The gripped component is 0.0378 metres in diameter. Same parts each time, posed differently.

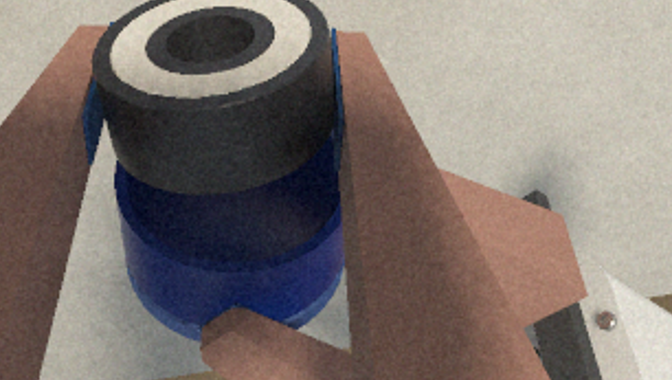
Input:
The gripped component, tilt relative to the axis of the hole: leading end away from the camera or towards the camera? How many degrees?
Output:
Towards, 9.6 degrees

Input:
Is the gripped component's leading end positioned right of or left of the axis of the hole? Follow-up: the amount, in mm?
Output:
Left, 1.9 mm
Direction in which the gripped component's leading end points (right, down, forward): [0.10, 0.85, 0.52]

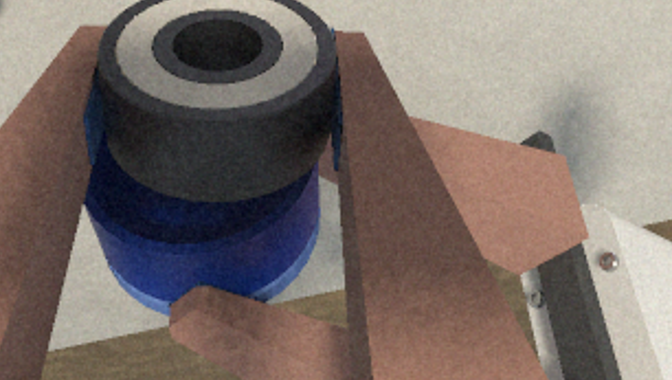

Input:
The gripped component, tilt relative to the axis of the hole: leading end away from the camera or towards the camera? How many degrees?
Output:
Towards, 9.2 degrees

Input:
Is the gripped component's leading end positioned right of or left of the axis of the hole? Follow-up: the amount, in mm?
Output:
Right, 4.7 mm
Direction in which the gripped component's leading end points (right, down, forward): [-0.03, 0.82, 0.57]

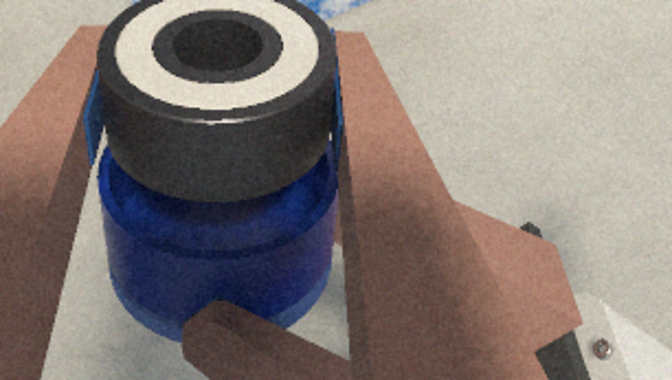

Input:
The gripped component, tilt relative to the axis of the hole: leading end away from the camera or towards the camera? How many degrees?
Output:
0.0 degrees

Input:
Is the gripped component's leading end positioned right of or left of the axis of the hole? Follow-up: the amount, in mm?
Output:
0.0 mm
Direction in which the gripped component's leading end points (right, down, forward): [-0.03, 0.82, 0.57]

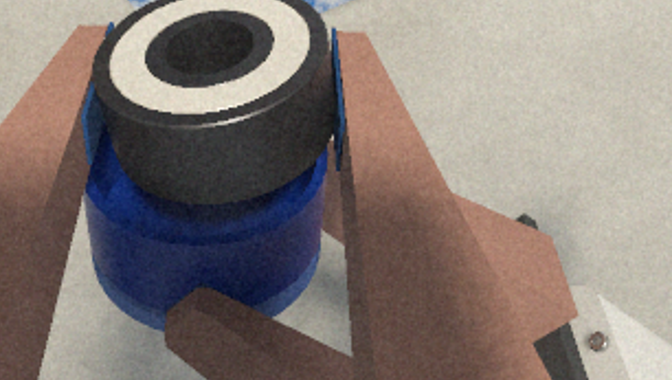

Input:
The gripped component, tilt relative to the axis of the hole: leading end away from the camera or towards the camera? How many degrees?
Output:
Away, 0.3 degrees

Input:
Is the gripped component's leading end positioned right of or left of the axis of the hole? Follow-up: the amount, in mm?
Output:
Right, 3.5 mm
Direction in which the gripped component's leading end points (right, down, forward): [0.12, 0.81, 0.58]

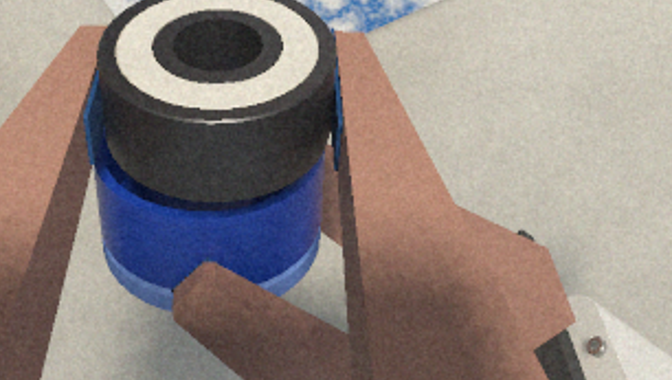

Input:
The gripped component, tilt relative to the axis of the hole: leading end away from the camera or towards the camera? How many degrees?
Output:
Away, 4.7 degrees

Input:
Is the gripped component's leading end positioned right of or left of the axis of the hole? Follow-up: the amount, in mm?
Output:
Right, 1.7 mm
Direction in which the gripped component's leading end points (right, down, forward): [-0.03, 0.82, 0.57]

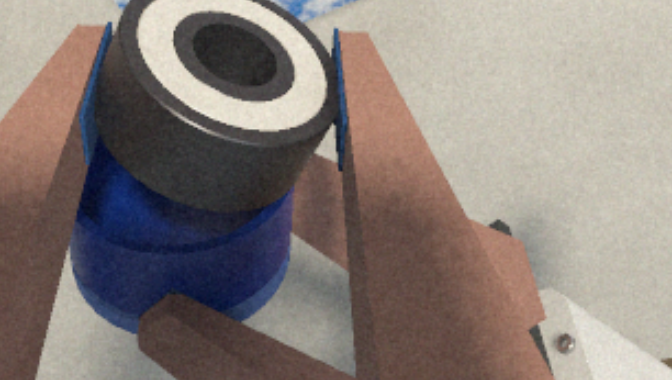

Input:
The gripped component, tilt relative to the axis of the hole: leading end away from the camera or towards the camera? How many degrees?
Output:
Away, 6.0 degrees

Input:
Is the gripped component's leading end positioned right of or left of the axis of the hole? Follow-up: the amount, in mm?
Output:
Right, 4.6 mm
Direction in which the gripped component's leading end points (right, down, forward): [-0.38, 0.72, 0.57]

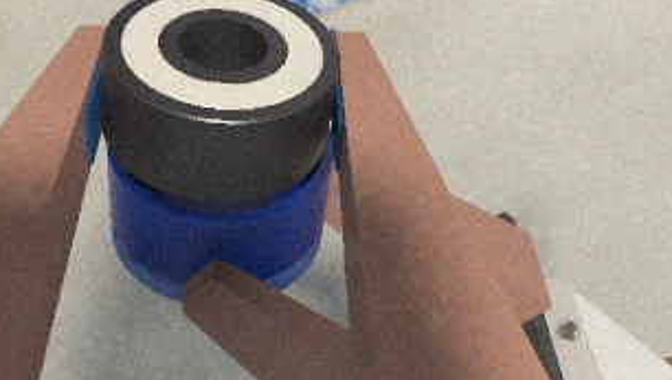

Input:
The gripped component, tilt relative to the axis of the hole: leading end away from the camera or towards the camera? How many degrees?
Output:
0.0 degrees

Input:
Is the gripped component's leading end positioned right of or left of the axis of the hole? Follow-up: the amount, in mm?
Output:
Left, 1.2 mm
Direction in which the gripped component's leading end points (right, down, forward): [-0.12, 0.82, 0.56]
